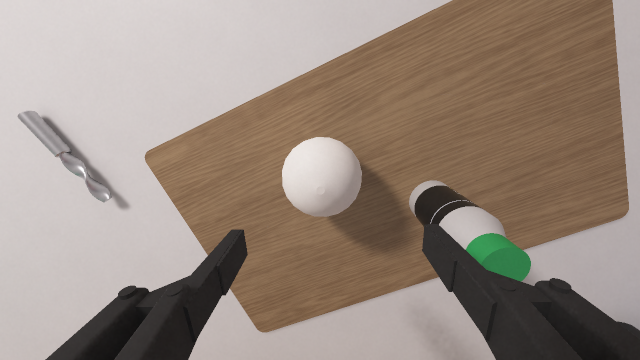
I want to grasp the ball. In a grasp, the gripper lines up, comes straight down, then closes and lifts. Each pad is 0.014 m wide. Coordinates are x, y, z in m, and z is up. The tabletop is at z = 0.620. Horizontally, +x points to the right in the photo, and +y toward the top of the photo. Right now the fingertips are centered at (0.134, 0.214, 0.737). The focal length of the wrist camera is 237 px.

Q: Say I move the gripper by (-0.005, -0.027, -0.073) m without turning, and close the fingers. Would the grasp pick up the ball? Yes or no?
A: No

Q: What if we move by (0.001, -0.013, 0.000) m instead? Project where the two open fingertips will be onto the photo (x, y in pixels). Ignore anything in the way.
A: (249, 265) and (420, 261)

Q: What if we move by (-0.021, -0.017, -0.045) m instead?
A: (240, 228) and (364, 224)

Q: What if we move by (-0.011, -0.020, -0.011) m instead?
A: (236, 262) and (390, 259)

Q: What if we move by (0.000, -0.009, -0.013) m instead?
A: (254, 243) and (412, 239)
